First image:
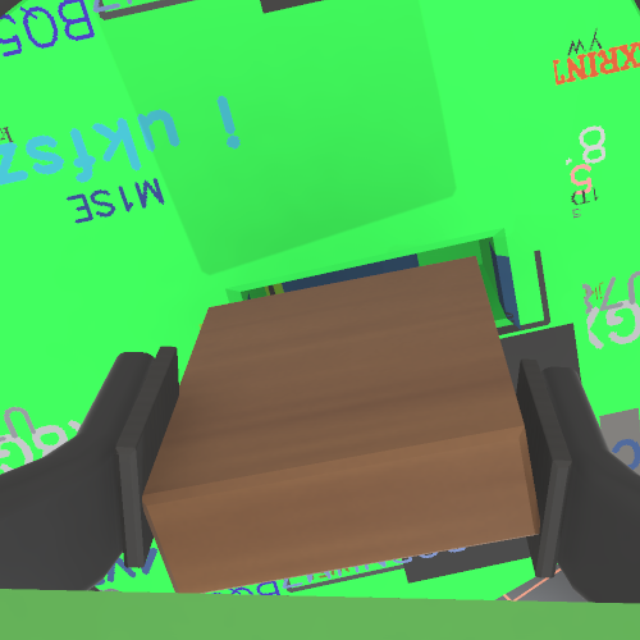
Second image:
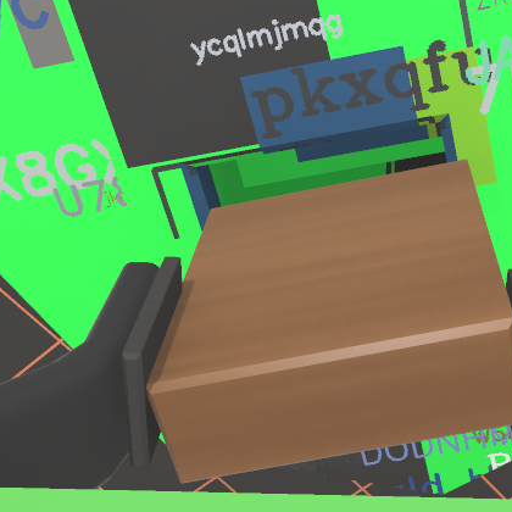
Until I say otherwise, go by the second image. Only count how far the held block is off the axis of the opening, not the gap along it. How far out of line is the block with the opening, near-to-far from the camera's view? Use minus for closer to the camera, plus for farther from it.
+1.1 mm
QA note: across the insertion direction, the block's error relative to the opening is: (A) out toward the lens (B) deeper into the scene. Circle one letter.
B
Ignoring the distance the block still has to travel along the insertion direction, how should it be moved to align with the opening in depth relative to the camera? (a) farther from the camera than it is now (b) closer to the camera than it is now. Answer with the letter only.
b
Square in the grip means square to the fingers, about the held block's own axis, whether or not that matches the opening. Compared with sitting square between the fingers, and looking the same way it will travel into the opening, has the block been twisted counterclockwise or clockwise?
counterclockwise
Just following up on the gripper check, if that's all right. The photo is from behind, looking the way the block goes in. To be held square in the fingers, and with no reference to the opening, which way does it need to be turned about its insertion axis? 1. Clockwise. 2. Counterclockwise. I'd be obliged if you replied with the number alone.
1
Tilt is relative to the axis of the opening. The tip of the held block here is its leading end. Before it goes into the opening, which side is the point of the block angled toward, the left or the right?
It's angled toward the left.
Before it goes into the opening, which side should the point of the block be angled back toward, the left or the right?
It should be angled back toward the right.
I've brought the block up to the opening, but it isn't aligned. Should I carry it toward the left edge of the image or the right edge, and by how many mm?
The left edge, 4.2 mm
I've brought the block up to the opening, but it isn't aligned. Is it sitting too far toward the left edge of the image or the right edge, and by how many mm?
The right edge, 4.2 mm
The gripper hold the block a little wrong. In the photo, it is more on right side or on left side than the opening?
Right side
